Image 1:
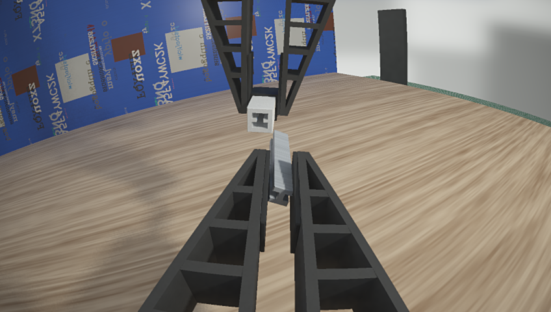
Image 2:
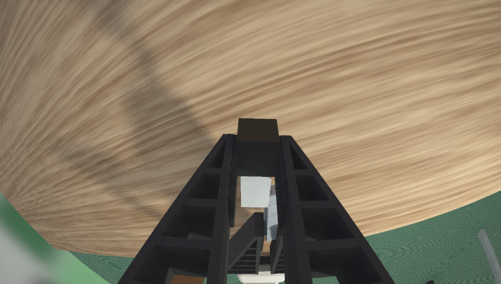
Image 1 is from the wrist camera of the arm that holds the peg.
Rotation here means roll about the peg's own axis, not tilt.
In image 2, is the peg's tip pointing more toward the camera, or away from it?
toward
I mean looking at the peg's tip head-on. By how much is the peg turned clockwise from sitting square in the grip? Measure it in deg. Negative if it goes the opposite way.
-17
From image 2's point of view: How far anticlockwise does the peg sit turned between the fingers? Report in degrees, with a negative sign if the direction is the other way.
17
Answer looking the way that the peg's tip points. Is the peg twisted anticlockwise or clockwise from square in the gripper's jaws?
clockwise
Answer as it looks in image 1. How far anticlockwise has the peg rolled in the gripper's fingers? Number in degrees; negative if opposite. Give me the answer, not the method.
-17
